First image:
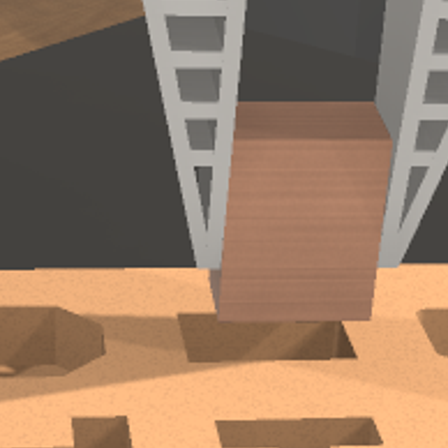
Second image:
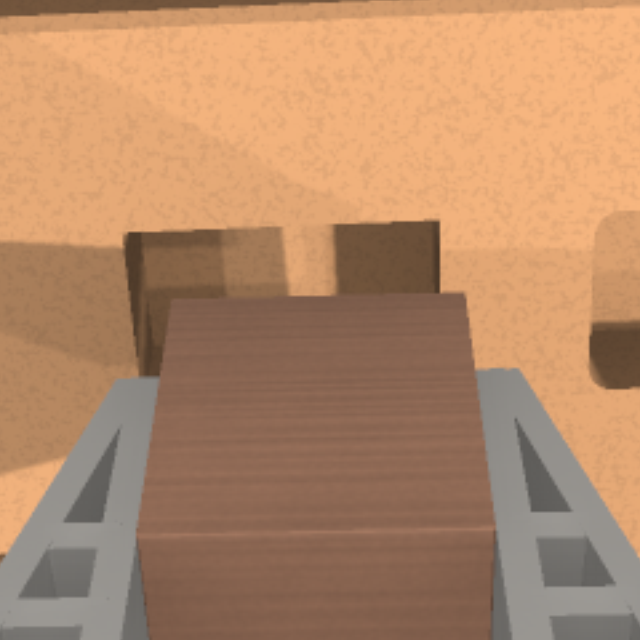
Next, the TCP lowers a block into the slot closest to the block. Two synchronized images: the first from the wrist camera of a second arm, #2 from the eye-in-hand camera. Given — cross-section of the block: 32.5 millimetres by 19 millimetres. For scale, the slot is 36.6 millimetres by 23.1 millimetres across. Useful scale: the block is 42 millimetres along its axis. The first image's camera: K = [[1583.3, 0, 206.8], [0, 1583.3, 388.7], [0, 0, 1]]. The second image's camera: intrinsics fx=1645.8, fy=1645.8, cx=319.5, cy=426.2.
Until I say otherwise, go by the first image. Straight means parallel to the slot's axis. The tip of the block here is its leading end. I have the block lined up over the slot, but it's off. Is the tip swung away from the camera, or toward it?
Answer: Away from the camera.
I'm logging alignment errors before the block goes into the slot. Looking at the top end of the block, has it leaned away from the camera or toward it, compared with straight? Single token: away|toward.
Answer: toward
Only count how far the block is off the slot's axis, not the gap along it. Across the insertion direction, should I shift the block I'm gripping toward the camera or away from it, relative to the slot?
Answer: I should shift it away from the camera.
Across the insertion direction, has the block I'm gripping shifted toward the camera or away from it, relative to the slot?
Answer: It has shifted toward the camera.
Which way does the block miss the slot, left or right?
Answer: right
